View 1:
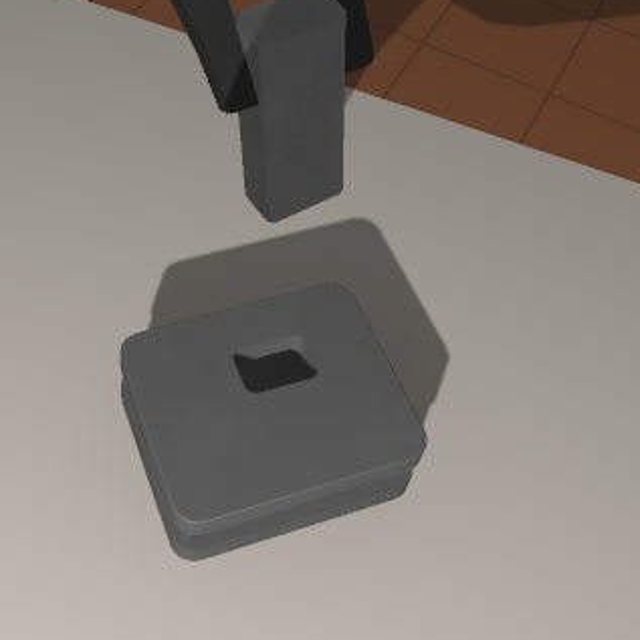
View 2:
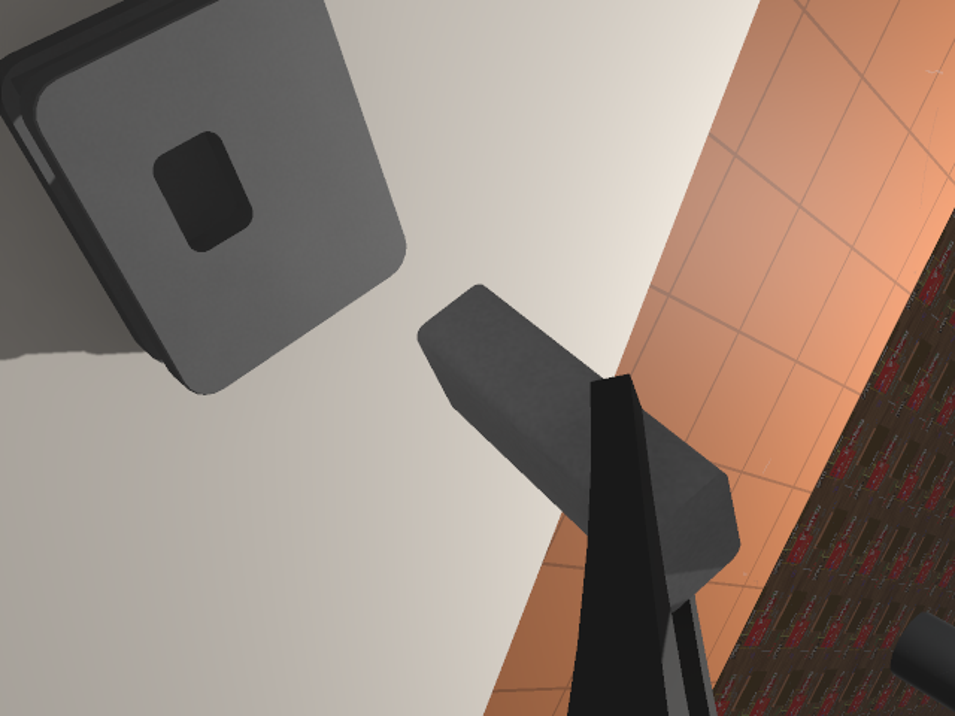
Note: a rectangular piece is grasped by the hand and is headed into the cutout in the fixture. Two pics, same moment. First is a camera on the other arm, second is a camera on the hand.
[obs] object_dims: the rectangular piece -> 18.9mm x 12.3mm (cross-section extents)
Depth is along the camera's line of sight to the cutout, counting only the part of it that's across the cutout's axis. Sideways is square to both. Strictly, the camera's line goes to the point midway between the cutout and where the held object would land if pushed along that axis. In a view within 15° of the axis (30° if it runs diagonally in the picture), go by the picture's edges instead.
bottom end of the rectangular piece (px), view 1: (293,190)
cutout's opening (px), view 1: (275,363)
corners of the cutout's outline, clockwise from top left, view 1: (229,351), (300,332), (321,375), (248,395)
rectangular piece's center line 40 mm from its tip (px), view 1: (288,39)
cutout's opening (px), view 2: (205,193)
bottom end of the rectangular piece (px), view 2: (468,348)
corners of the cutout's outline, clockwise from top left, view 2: (146,162), (215,125), (258,220), (195,258)
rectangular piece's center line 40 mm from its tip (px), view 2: (662,517)
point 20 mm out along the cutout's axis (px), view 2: (254,221)
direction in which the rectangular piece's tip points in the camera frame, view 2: [-0.57, -0.50, 0.65]
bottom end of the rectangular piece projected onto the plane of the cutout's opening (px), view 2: (224,209)
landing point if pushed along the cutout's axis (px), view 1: (261,374)
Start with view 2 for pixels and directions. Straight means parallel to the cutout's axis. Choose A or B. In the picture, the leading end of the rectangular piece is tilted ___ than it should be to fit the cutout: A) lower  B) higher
B
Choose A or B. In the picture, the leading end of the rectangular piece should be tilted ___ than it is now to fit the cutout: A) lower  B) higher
A
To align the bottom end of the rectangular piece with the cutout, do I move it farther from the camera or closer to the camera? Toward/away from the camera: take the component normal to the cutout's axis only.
closer
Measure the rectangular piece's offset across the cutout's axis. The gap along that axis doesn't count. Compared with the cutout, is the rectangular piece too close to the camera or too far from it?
Too far
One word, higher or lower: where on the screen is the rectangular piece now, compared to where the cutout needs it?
lower
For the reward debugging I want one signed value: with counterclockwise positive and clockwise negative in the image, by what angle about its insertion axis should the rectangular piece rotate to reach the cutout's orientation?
-9°
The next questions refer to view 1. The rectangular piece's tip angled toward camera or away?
toward
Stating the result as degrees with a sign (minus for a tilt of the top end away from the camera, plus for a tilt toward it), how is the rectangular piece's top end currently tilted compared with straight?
-2°
